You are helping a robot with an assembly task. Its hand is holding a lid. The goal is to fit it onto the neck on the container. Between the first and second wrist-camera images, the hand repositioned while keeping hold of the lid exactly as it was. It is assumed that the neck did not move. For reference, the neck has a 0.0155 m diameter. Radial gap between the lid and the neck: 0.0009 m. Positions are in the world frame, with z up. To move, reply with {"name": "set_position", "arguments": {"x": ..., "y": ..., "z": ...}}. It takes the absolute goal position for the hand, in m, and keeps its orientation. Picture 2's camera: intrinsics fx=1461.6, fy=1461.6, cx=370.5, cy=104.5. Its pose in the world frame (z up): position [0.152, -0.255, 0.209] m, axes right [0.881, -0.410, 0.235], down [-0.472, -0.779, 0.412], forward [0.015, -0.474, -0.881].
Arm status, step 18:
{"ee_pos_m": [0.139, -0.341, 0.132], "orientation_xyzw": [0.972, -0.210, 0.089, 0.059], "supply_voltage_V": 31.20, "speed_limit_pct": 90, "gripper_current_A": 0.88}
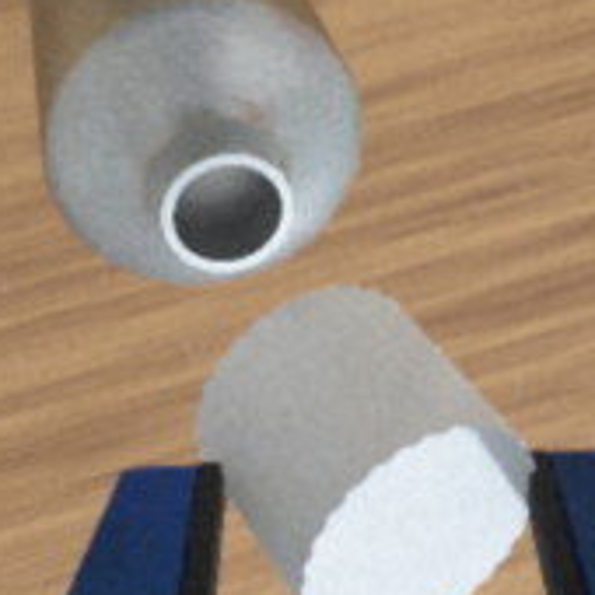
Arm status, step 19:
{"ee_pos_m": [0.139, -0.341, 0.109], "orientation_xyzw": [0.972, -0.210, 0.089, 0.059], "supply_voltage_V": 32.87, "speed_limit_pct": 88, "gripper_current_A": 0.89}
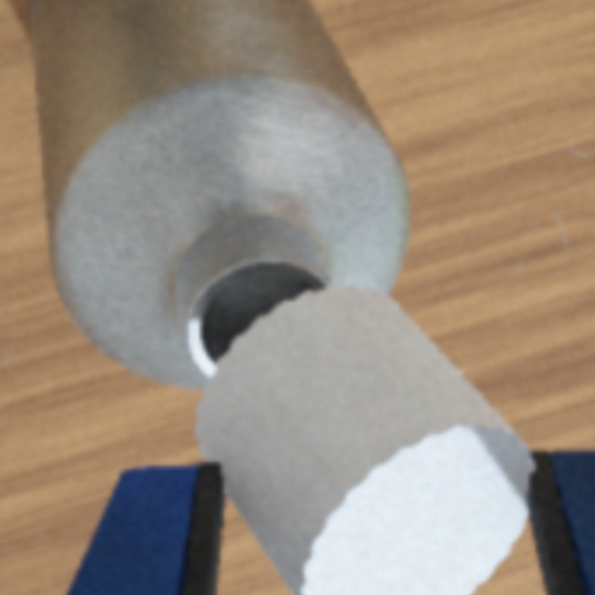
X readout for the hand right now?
0.139 m
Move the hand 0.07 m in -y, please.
{"name": "set_position", "arguments": {"x": 0.139, "y": -0.411, "z": 0.109}}
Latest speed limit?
88%
